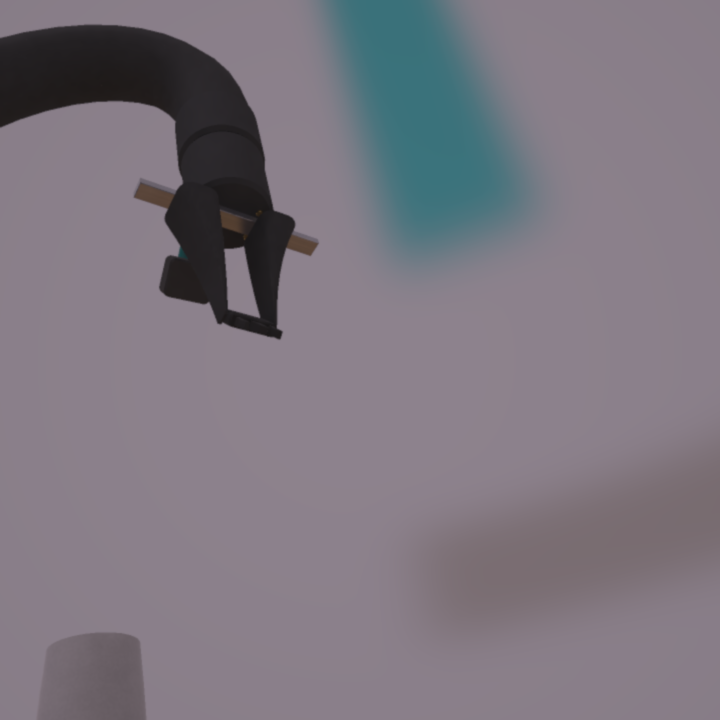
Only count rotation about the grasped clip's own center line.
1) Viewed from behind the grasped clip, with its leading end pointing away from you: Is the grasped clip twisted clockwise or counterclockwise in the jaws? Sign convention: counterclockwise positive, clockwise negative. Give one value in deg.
0

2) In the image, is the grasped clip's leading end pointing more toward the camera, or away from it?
Toward

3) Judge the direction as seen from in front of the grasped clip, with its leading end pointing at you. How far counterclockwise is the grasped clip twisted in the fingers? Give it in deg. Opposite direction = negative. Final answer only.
0
